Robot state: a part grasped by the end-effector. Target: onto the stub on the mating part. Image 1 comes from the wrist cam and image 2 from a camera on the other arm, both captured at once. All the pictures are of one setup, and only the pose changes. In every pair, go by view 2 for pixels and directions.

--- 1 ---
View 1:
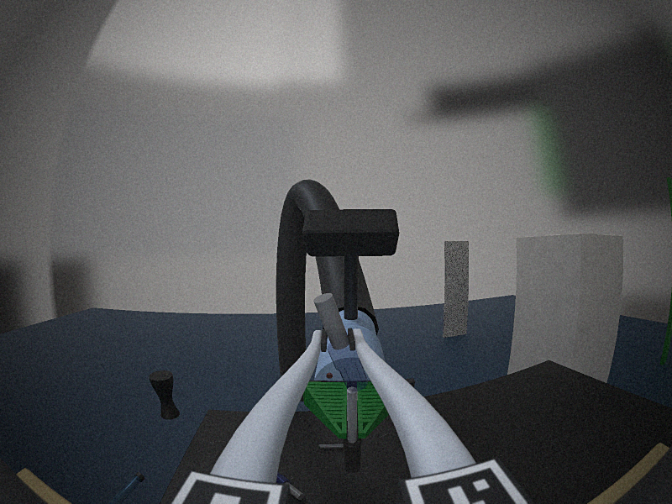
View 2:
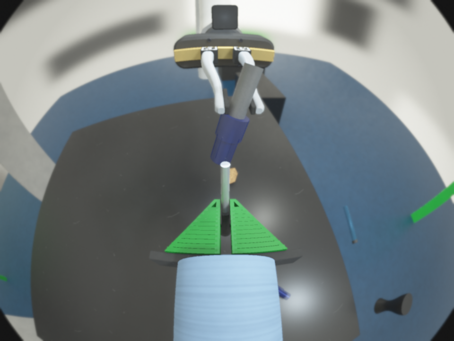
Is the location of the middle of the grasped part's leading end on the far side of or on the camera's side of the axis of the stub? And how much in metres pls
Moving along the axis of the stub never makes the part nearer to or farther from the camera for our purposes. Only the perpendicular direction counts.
Camera's side, 0.0003 m
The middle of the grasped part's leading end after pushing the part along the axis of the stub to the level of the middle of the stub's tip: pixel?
[220, 164]
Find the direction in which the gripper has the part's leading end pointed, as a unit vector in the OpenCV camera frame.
[-0.29, 0.74, 0.60]

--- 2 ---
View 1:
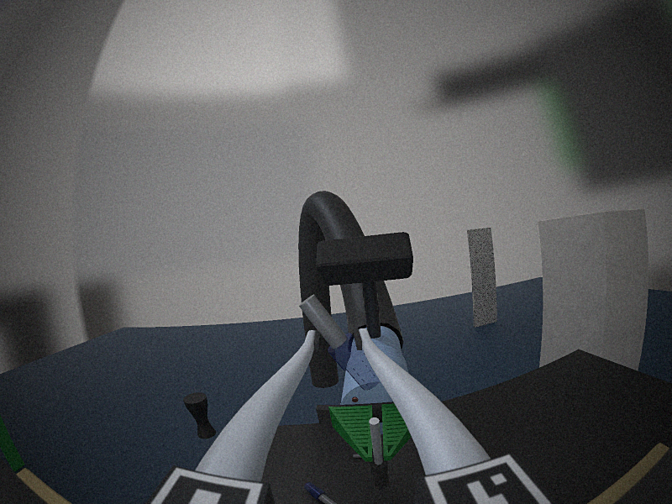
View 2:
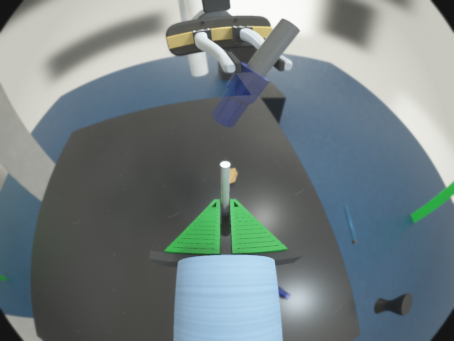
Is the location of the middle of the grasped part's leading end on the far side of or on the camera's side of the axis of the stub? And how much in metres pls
Camera's side, 0.0018 m
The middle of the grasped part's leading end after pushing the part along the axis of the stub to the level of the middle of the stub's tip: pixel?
[223, 166]
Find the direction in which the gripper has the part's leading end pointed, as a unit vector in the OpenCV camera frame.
[-0.50, 0.59, 0.64]

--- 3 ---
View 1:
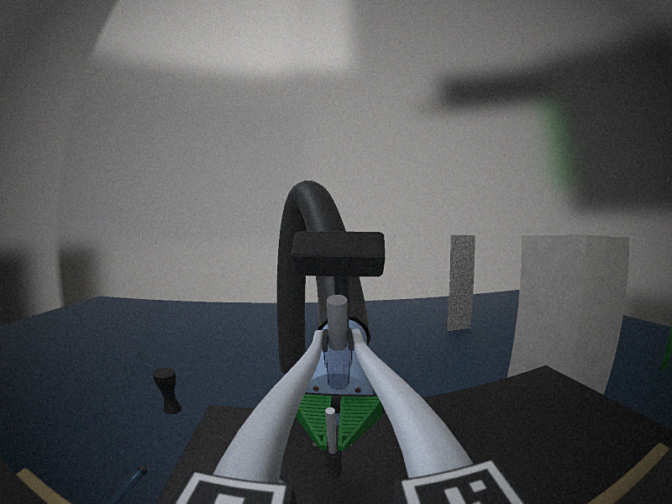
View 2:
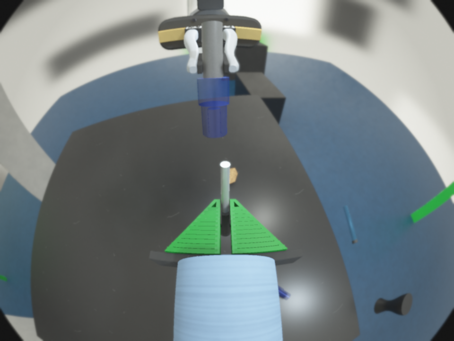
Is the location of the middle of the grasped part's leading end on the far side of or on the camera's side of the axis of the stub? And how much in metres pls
Camera's side, 0.0026 m
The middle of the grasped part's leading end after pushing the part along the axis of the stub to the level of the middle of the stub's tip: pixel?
[216, 167]
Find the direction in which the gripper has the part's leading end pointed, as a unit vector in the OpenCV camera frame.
[0.01, 0.82, 0.57]

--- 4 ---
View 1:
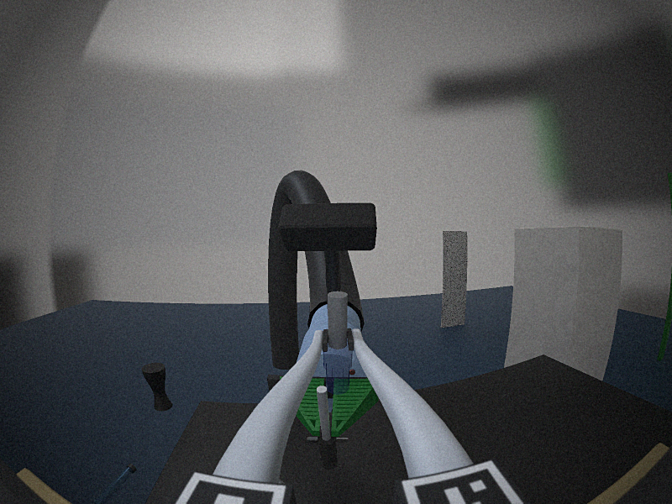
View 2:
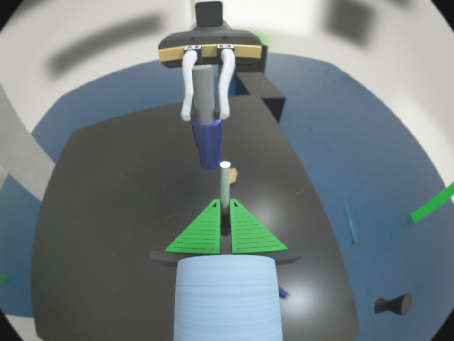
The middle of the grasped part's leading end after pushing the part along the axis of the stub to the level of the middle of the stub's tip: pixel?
[210, 164]
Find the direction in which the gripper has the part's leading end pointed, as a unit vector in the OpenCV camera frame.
[0.02, 0.71, 0.70]
